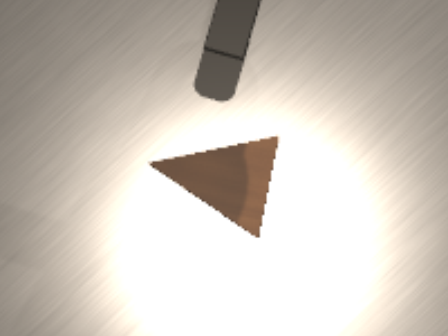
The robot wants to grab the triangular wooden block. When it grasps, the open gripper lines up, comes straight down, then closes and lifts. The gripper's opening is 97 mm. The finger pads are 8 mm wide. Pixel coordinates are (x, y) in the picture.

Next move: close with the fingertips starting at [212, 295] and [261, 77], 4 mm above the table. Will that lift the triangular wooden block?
Yes
